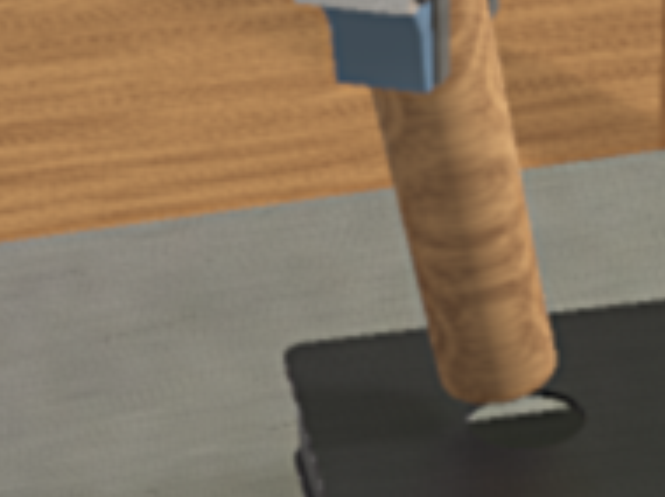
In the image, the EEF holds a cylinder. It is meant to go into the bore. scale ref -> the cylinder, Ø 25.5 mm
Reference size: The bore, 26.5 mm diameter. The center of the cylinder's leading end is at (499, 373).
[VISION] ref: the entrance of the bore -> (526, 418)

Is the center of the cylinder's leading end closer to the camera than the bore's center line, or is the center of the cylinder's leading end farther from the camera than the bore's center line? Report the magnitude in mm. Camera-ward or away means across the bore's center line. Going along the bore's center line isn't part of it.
farther, 1.5 mm
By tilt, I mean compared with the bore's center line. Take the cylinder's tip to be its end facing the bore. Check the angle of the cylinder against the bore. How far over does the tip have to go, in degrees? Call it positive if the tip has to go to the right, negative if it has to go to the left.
-8°
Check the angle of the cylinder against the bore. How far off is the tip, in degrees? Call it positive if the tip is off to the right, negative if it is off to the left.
+8°
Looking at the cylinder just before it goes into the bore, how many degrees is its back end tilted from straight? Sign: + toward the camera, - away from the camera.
+9°
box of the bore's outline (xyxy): [466, 389, 585, 448]
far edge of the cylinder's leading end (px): (497, 344)
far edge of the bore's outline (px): (524, 388)
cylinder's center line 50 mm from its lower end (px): (456, 178)
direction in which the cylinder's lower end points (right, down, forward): [0.10, 0.71, 0.70]
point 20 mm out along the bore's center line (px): (523, 337)
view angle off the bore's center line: 60°
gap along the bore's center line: 10.4 mm
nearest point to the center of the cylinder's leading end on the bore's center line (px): (524, 376)
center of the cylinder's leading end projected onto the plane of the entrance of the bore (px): (500, 415)
